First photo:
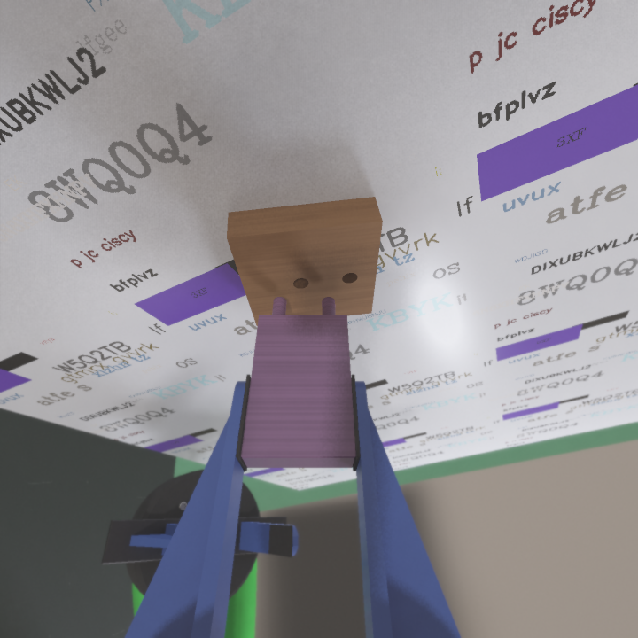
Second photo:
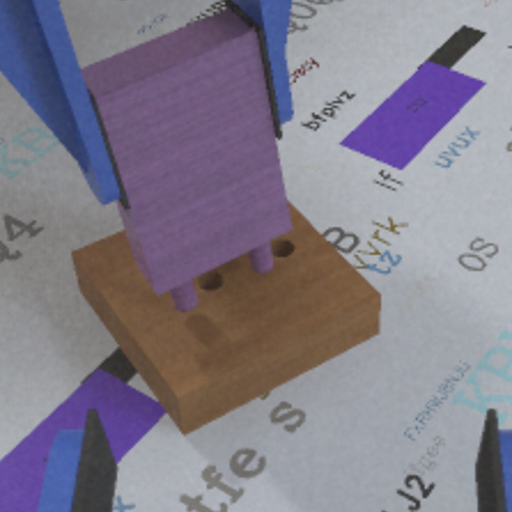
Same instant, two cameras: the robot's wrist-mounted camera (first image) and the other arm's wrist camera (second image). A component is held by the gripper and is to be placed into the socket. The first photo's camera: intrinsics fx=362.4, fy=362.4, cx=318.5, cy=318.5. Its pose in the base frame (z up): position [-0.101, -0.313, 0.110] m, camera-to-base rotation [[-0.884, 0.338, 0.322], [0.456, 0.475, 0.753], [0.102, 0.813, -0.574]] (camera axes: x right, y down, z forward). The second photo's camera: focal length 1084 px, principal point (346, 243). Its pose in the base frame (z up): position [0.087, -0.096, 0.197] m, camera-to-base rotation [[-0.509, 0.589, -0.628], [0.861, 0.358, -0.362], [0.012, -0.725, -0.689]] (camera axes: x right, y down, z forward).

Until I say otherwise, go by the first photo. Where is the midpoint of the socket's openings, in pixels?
(325, 280)
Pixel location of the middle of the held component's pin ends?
(304, 300)
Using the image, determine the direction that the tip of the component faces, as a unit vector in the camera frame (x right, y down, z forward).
[0.00, -0.79, 0.61]
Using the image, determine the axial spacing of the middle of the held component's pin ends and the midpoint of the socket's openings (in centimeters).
0.37 cm
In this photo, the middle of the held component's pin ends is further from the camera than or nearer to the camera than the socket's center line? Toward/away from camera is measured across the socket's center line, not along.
further
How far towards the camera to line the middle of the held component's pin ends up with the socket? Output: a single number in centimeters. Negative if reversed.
0.61
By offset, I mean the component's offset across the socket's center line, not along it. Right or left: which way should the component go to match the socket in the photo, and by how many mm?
Right, 9.6 mm
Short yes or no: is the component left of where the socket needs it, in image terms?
Yes
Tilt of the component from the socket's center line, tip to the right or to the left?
right
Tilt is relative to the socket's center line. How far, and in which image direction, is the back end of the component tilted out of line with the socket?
6° to the left
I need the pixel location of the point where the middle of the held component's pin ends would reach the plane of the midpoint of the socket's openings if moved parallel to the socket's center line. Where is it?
(303, 293)
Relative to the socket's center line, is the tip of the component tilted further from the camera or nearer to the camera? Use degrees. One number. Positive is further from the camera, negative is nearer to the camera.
3
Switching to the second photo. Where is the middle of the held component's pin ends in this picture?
(225, 285)
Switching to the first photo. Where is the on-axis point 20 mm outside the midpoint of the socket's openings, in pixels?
(331, 321)
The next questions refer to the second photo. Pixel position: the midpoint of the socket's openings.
(246, 264)
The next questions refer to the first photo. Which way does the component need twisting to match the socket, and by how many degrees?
Counterclockwise, 3°
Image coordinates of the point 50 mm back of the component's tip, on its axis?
(300, 415)
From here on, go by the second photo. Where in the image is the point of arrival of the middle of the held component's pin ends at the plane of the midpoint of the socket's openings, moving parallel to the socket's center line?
(226, 296)
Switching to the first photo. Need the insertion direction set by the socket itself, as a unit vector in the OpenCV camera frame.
[-0.10, -0.81, 0.57]
